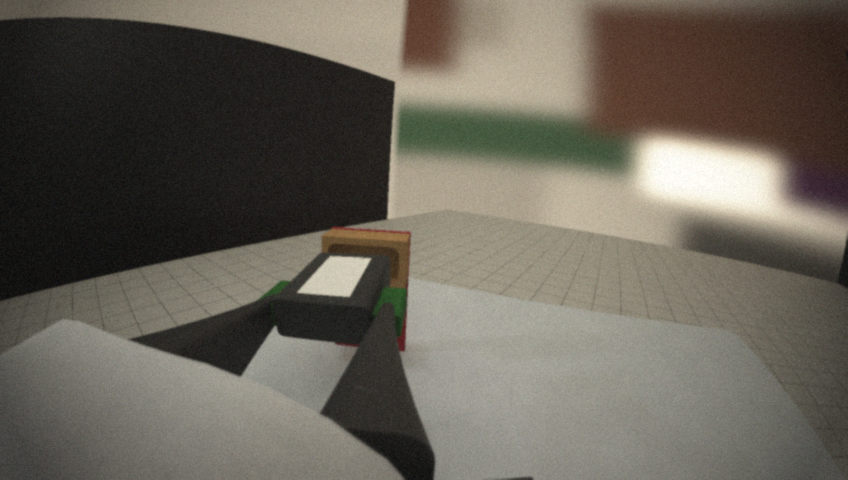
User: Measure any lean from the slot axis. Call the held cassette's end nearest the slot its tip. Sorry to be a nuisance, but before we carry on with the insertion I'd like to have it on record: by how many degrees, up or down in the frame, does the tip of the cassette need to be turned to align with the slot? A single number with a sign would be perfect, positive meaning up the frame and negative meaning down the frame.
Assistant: -3.2°
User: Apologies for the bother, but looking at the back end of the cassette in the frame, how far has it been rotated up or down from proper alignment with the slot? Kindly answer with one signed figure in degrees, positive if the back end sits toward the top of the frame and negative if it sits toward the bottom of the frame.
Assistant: -3.2°
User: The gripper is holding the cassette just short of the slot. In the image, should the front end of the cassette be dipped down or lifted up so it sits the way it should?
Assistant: down
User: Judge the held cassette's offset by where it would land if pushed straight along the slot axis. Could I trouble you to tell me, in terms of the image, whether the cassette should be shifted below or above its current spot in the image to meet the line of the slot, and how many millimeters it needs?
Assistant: Below, 3.9 mm
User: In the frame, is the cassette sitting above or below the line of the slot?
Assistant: Above
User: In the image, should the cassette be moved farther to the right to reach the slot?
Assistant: No
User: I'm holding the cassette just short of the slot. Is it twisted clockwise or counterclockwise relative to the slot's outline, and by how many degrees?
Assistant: Counterclockwise, 1.8 degrees.
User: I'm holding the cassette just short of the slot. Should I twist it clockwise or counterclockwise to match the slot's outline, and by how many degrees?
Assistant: Clockwise, 1.8 degrees.
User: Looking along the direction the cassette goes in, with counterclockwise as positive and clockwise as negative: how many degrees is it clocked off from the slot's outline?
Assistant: 1.8°
